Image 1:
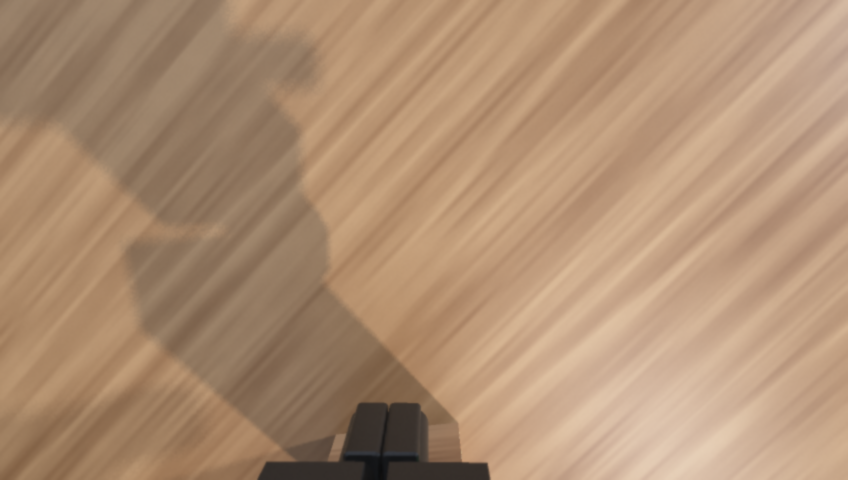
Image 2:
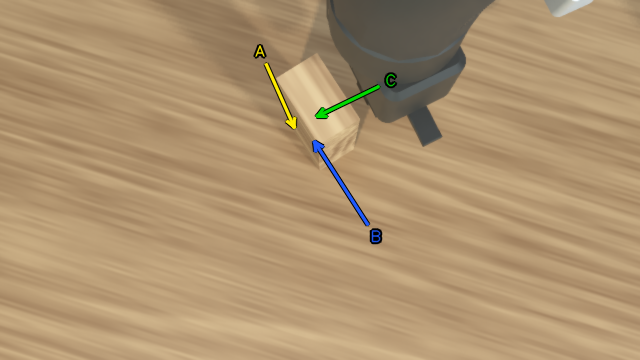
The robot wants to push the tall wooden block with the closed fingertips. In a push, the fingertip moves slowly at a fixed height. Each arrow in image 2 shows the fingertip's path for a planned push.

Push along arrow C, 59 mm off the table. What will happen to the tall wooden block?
It starts to tip over.
